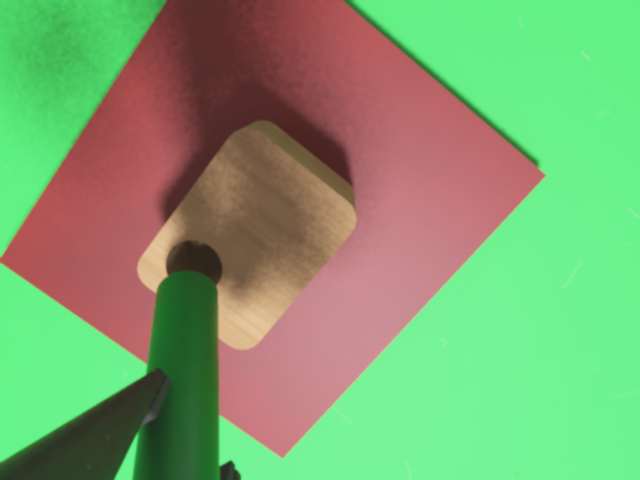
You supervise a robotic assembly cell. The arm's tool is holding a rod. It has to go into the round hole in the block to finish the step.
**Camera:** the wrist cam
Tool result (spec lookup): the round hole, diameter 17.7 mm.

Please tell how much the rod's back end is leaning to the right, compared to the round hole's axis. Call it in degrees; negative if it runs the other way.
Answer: 11.3
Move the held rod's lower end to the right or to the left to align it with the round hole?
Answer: left
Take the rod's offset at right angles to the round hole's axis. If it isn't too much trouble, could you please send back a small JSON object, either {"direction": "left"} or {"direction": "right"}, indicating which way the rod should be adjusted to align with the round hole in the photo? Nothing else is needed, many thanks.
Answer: {"direction": "left"}
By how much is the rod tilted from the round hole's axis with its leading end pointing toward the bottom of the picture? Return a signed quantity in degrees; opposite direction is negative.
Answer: -18.6
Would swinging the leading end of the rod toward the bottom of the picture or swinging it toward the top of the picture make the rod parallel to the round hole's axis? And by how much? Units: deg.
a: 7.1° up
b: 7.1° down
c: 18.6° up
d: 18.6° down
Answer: d
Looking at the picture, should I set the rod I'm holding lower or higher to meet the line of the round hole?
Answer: higher
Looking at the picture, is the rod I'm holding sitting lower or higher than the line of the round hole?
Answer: lower
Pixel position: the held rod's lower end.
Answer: (187, 294)
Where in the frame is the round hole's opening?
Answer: (193, 267)
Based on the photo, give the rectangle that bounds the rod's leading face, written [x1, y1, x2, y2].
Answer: [156, 271, 218, 317]
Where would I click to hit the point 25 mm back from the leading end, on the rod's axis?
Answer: (183, 358)
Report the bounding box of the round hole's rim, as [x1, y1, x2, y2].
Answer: [165, 240, 222, 294]
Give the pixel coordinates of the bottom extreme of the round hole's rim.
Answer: (195, 294)
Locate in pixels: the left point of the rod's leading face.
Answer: (156, 298)
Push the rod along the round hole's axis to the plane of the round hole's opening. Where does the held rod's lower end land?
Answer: (198, 279)
